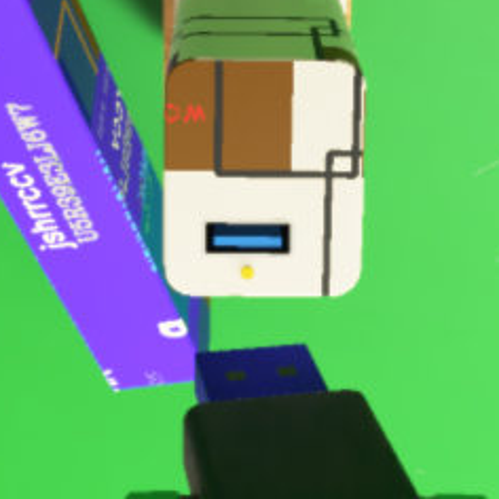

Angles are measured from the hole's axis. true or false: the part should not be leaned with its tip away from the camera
true
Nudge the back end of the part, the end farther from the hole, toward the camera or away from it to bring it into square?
Away from it
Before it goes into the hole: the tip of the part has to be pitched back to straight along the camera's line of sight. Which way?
Toward the lens
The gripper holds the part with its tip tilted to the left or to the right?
The tip is tilted to the left.
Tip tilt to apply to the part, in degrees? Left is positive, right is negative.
-10.4°
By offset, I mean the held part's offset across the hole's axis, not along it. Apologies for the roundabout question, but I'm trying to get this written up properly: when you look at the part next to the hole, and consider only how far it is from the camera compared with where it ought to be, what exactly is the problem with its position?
It's too close to the camera
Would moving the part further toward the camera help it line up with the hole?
No
